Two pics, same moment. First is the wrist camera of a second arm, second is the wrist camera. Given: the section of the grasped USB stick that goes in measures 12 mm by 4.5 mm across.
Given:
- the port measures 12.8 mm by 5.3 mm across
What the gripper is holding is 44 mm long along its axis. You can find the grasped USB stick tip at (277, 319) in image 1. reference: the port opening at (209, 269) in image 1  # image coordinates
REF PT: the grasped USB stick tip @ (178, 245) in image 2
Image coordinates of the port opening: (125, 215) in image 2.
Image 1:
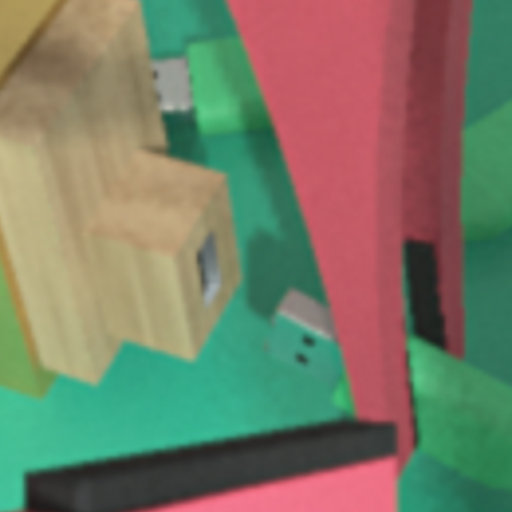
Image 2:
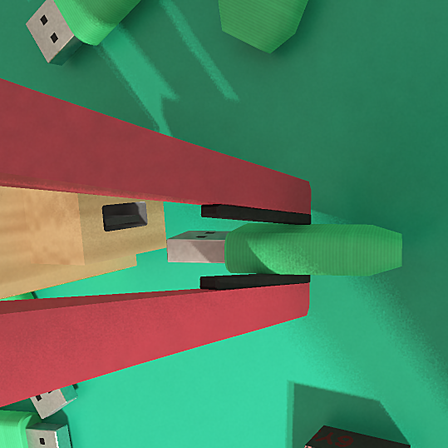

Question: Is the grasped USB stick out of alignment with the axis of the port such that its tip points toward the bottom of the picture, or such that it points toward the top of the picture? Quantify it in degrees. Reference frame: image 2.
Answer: 1° up
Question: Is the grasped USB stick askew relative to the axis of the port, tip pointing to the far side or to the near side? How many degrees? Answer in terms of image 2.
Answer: 16° to the near side
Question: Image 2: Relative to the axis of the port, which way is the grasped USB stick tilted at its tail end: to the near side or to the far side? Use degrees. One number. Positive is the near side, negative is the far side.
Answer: -16
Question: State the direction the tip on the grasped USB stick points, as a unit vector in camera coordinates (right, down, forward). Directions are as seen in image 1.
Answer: [-0.88, -0.47, 0.03]
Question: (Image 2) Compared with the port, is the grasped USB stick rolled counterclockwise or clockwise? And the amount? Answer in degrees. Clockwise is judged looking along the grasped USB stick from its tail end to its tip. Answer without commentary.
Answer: 1° counterclockwise
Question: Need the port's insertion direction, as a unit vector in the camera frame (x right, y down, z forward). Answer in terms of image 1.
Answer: [-0.94, -0.27, 0.22]
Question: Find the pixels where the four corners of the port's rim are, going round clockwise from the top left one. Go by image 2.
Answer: (101, 205), (145, 201), (147, 225), (104, 232)
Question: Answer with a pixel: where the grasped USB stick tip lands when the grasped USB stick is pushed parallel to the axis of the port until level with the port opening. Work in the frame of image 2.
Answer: (123, 244)
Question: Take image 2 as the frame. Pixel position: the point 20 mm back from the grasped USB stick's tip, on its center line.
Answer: (277, 247)
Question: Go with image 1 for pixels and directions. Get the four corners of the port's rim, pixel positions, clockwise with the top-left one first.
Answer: (212, 227), (221, 282), (206, 309), (196, 254)
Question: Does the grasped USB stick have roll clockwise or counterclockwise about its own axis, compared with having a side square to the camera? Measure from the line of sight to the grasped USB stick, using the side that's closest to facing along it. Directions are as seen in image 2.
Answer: counterclockwise
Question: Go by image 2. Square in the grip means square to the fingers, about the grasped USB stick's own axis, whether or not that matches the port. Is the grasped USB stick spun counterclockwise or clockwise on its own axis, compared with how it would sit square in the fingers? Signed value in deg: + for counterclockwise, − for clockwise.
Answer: +10
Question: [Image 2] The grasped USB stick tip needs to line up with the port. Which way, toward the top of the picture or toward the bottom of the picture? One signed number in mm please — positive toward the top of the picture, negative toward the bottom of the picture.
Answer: +6
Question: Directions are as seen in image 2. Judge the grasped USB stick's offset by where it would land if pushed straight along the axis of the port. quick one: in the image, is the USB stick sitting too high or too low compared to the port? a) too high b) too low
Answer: b
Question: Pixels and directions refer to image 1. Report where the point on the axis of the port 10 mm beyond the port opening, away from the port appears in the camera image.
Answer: (271, 288)
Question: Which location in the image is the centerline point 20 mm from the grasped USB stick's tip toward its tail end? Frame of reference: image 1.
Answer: (401, 385)
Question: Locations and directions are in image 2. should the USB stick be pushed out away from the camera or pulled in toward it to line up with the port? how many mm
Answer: pushed out away from the camera, 1 mm
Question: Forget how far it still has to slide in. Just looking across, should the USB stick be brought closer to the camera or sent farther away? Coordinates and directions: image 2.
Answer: farther away
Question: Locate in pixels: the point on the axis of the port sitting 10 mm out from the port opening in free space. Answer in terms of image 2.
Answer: (165, 215)
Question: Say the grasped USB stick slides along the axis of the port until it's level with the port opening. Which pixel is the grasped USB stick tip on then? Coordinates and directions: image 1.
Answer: (190, 292)
